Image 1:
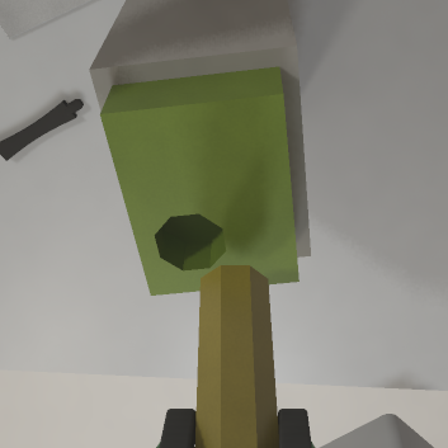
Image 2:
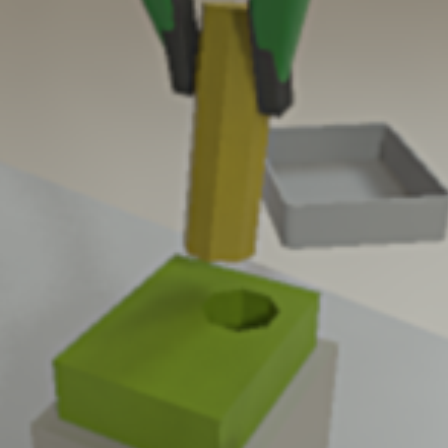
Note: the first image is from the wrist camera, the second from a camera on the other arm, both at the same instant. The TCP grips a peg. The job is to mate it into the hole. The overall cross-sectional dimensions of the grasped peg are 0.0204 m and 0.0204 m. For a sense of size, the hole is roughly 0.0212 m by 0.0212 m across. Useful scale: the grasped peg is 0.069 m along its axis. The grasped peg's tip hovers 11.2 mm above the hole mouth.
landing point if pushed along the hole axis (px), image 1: (234, 264)
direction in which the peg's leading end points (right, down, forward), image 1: [-0.04, -0.73, 0.69]
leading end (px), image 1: (234, 287)
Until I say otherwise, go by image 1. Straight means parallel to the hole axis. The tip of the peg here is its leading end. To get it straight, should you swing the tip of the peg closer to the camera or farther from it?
farther
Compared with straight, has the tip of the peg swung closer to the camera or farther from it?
closer
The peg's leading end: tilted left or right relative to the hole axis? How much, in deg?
left, 2°
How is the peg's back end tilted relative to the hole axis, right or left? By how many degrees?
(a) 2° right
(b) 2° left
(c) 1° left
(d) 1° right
a
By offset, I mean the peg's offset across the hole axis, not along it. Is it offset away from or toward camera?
Away
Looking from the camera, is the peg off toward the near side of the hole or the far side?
Far side
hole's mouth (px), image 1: (190, 243)
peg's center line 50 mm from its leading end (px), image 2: (234, 79)
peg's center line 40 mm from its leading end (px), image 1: (236, 405)
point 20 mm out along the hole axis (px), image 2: (242, 248)
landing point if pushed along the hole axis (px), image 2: (217, 282)
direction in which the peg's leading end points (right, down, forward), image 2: [-0.07, 0.93, 0.36]
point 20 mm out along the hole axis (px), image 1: (186, 284)
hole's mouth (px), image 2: (240, 309)
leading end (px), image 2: (218, 249)
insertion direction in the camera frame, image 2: [0.01, 0.87, 0.49]
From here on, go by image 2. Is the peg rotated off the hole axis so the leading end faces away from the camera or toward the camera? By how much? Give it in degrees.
toward, 9°
